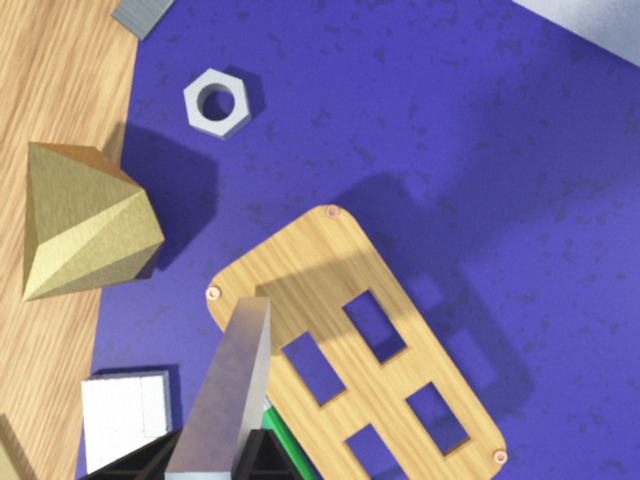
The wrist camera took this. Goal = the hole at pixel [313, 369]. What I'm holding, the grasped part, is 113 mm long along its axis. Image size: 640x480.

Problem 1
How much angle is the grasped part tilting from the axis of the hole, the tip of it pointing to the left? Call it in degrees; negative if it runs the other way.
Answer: +1
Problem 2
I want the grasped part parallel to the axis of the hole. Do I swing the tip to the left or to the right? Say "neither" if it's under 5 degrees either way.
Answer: neither
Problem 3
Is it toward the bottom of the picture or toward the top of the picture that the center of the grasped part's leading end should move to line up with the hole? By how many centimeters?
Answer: Down, 1.6 cm
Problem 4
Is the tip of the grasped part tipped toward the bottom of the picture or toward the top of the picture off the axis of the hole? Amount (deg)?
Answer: Up, 9 degrees
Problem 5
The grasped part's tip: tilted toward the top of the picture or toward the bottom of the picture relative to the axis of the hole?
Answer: Up
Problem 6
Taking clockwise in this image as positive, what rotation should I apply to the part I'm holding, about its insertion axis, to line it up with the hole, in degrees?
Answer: -34°
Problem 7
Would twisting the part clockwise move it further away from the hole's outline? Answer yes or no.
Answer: Yes
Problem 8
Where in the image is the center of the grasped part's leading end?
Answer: (254, 330)
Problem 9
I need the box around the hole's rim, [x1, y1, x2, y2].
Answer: [279, 330, 347, 408]
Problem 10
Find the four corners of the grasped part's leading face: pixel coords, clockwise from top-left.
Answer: (239, 297), (269, 296), (270, 363), (240, 363)
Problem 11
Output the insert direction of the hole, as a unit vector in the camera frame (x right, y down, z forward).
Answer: [-0.01, -0.01, 1.00]
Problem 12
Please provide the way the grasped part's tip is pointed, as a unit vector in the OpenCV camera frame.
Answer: [-0.03, -0.17, 0.99]
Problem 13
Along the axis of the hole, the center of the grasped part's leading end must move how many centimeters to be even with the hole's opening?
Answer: Can't tell exactly from nearly end-on: about 0 to 1.2 cm. A side view would settle it.
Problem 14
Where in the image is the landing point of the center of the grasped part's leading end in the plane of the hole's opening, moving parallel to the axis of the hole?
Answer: (256, 327)
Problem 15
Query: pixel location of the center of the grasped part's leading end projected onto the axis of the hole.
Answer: (313, 374)
